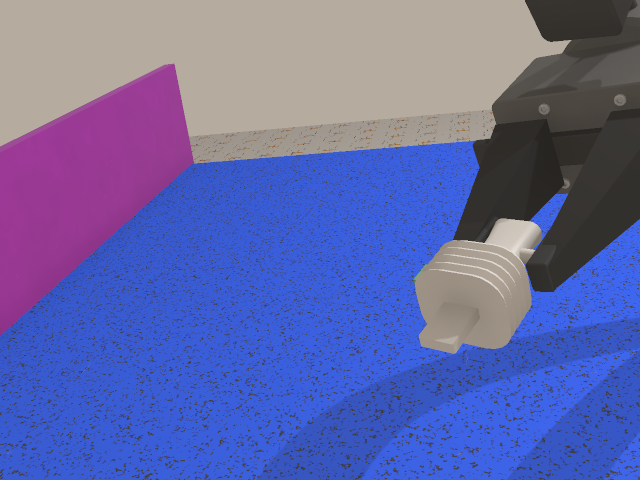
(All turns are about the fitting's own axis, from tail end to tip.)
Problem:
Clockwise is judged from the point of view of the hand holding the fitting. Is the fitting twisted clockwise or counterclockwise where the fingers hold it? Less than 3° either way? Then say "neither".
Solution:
counterclockwise
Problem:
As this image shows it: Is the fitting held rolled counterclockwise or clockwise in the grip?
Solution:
clockwise
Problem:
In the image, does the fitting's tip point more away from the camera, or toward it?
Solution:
toward
